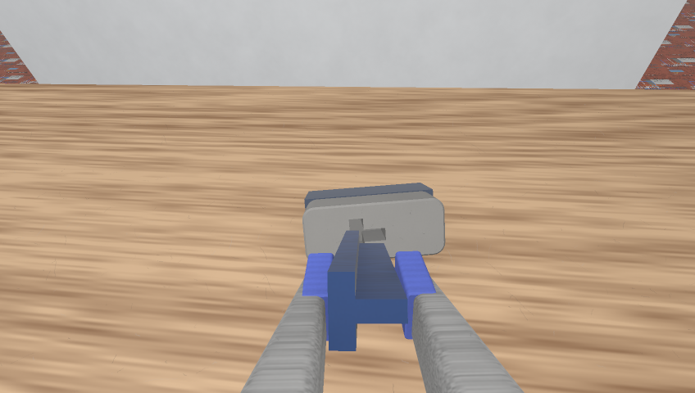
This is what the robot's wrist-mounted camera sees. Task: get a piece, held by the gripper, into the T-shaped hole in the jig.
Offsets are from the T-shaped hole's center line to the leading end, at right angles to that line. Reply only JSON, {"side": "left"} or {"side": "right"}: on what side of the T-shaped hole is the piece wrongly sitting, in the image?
{"side": "left"}

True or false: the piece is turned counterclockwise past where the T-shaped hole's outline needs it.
False

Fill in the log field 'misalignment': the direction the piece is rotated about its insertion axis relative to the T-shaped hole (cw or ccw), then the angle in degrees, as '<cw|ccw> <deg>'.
cw 3

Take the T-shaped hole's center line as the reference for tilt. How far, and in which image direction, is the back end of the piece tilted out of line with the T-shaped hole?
2° to the left

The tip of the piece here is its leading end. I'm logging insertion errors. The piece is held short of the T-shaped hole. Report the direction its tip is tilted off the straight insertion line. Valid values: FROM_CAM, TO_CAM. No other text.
FROM_CAM

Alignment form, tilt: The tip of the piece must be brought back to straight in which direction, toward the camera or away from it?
The tip must be brought back 10° toward the camera.

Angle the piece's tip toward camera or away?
toward
